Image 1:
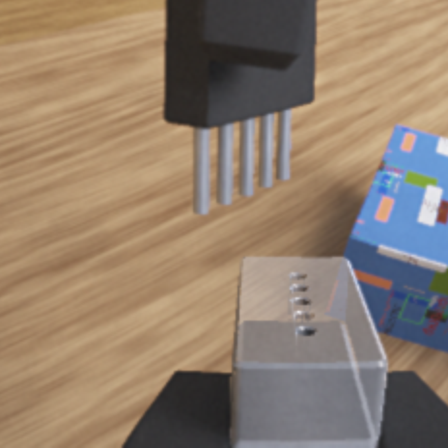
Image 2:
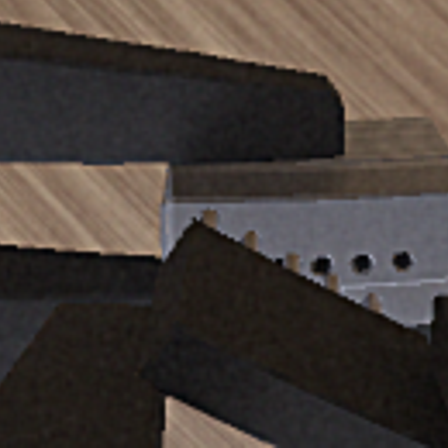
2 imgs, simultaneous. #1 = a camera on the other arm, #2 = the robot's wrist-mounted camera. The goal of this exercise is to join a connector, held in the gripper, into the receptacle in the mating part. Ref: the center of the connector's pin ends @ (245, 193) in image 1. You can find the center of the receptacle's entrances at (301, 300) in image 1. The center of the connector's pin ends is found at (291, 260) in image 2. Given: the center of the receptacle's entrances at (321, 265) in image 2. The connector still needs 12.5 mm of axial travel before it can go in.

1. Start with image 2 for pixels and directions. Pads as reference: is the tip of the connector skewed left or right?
right
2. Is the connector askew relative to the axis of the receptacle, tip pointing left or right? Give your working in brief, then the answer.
Tip at (291, 260)
20 mm back along its center line: (300, 387)
If it were straight, that would be at (310, 388)
The difference has a component of 9.2 px left
At about 17.39 px/mm, that's 9.2 / 17.39 = 0.5 mm
Its rear end leans asin(0.5 / 20) = 1° that way, so its tip points right
So: right
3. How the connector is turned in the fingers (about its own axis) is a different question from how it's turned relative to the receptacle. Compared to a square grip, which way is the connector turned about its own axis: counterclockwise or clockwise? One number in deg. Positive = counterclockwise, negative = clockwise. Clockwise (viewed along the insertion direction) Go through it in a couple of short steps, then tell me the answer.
Across its tip, its midline runs from (202, 213) to (378, 304)
Square in the fingers, that would run from (187, 261) to (394, 257)
So it's rolled about 31° clockwise
So: -31
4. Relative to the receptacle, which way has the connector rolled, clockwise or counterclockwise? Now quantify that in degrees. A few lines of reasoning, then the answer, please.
Across its tip, its midline runs from (202, 213) to (378, 304)
Matched to the receptacle, that would run from (187, 261) to (394, 257)
So it's rolled about 31° clockwise
So: 31° clockwise
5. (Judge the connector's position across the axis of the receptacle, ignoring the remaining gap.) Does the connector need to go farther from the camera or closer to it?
Farther from the camera, by 6.4 mm.
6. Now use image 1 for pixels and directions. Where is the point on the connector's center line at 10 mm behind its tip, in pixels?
(247, 89)
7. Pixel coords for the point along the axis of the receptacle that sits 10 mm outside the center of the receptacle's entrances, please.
(305, 210)
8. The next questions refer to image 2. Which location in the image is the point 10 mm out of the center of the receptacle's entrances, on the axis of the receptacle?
(331, 314)
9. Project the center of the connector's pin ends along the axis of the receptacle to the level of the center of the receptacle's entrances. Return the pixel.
(283, 204)
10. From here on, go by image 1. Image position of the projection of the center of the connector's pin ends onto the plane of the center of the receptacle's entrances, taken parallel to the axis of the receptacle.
(242, 313)
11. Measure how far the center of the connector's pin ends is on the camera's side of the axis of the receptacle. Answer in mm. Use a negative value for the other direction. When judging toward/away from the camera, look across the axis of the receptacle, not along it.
3.5
